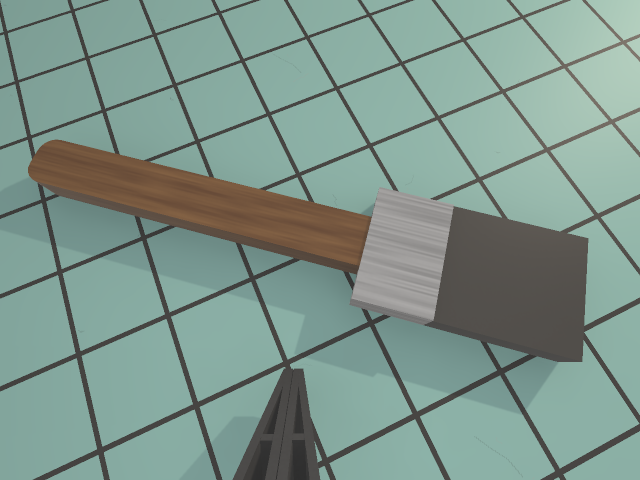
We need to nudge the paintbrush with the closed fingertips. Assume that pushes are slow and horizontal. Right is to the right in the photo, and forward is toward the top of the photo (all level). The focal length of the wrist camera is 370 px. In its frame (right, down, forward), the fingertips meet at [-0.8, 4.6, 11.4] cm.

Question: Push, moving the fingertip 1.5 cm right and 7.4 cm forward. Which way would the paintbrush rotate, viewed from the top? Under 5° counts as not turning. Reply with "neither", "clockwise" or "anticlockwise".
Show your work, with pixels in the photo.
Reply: The push goes from [294, 390] to [338, 176].
In the photo, it goes mostly up.
The center of mass is at [339, 239].
The push's line passes left of the center of mass.
Pushing up, left of the center of mass, turns it clockwise.
Answer: clockwise

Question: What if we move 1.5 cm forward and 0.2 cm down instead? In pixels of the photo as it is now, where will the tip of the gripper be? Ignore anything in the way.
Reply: [295, 340]
